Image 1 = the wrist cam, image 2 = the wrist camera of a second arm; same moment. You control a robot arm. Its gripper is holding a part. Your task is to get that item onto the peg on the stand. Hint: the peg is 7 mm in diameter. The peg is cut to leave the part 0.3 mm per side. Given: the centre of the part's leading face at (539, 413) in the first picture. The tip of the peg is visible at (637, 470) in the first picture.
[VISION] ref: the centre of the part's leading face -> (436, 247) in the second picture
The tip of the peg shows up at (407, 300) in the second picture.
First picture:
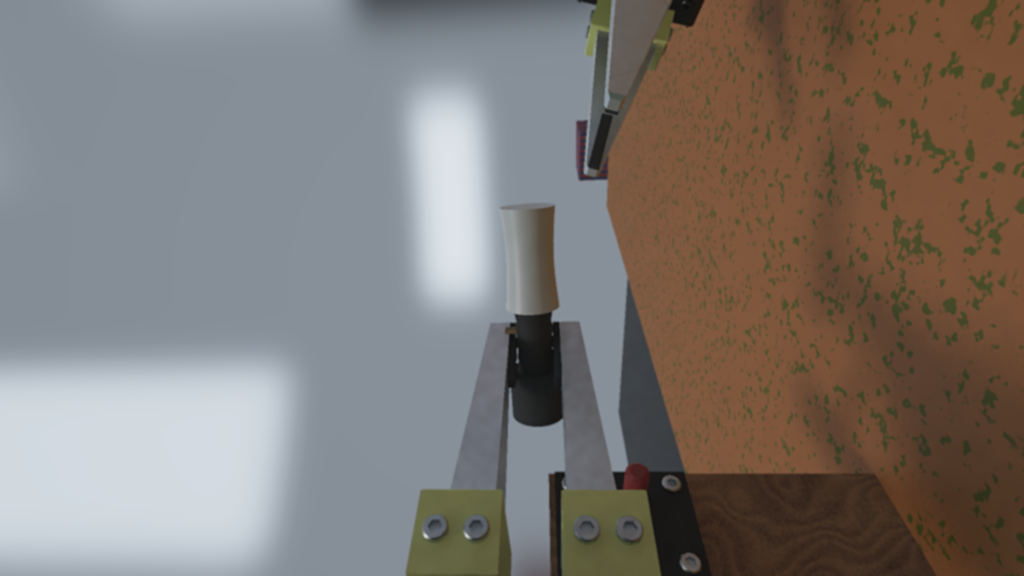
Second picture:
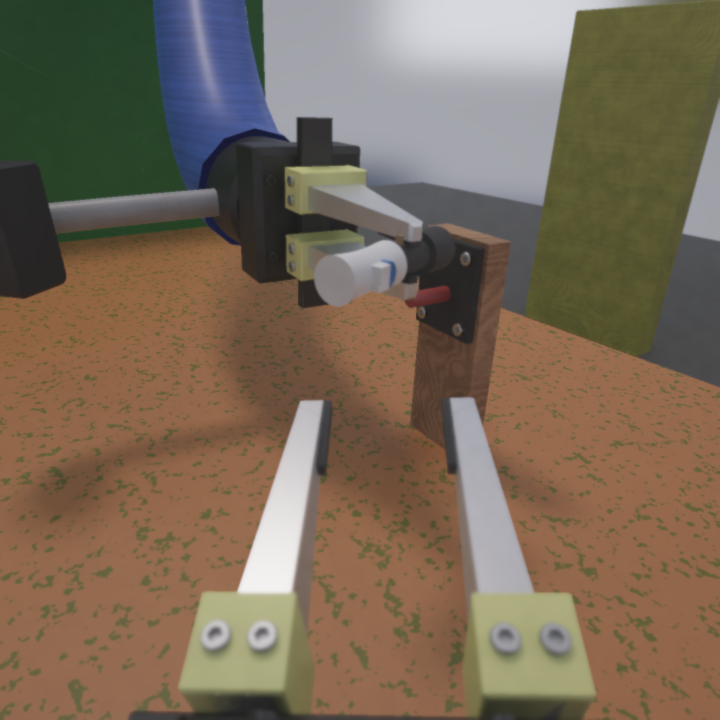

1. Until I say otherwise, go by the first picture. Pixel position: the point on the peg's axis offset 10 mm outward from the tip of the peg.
(640, 449)
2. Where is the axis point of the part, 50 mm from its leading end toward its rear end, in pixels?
(530, 261)
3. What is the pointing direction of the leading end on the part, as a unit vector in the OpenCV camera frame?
[0.07, 0.96, 0.26]
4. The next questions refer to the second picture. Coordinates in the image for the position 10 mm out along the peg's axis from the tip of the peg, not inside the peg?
(389, 304)
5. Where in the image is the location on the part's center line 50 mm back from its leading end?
(364, 271)
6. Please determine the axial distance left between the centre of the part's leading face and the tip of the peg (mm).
3.2 mm
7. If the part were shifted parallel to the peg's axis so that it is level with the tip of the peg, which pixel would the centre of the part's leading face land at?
(442, 246)
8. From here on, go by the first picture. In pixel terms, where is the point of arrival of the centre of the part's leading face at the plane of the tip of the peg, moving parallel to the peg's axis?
(539, 420)
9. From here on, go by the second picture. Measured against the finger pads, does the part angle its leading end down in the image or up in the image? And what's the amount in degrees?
Down, 1°
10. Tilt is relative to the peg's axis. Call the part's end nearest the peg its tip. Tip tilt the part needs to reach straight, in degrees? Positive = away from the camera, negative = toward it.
-20°
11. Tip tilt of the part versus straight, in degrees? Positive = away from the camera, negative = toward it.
+20°
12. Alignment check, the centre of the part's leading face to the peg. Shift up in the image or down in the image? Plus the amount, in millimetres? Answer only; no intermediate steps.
Down, 19.8 mm
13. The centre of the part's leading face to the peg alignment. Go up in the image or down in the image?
Down
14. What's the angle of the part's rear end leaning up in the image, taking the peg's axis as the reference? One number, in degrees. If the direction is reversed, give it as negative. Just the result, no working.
-6
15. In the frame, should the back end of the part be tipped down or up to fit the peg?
up
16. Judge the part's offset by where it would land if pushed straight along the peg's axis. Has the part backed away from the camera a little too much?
No
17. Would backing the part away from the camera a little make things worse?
No
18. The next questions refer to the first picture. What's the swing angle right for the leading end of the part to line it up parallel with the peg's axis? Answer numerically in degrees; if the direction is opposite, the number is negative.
-3
